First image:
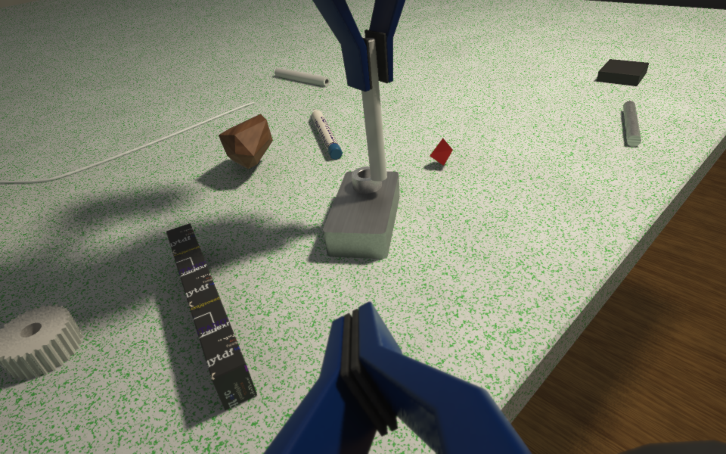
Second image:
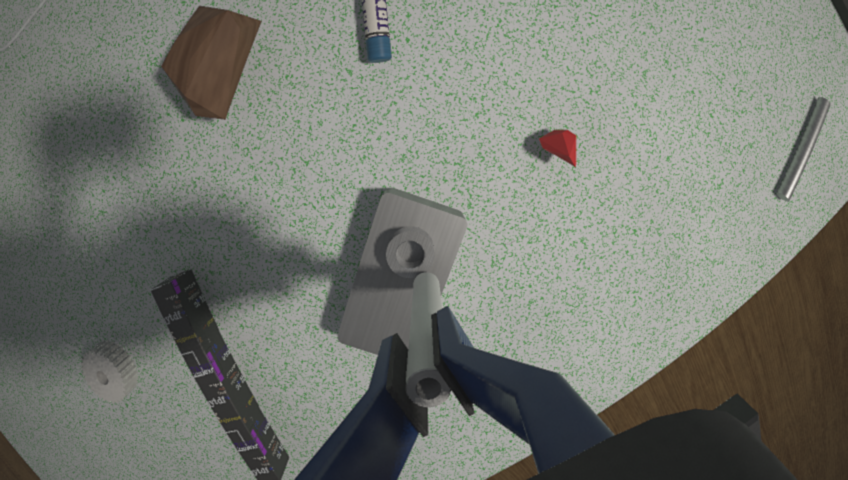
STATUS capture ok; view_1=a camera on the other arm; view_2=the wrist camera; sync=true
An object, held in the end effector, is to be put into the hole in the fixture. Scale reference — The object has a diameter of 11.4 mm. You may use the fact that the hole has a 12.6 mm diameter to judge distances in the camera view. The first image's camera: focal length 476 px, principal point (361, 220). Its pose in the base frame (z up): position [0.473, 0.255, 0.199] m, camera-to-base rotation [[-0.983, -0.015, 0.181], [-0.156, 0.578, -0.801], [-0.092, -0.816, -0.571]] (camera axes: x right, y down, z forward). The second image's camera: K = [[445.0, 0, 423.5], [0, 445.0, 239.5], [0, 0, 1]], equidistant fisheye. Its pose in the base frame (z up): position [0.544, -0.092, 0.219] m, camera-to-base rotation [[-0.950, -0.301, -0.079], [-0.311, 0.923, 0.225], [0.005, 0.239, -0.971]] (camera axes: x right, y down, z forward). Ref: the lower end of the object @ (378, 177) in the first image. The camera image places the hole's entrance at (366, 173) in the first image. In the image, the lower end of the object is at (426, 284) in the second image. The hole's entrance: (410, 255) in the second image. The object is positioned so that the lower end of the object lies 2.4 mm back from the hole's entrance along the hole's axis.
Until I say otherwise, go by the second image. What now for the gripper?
Tilt the object's tail end 3 degrees to the far side, pivoting on its leading end. Shift the object 7.4 mm left and 12.7 mm to the near side. Then slide it straight in.
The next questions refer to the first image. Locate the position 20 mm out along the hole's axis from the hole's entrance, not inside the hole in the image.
(363, 148)
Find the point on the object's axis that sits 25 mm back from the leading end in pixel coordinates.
(375, 144)
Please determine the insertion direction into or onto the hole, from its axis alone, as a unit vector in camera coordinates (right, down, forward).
[0.09, 0.82, 0.57]
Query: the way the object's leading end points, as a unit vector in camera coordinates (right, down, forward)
[0.11, 0.85, 0.52]
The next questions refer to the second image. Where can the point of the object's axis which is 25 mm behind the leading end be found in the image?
(426, 302)
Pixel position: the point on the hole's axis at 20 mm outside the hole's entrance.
(409, 268)
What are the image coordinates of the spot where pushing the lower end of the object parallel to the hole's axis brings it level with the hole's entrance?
(426, 282)
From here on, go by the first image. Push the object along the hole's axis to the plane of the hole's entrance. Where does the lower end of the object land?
(379, 180)
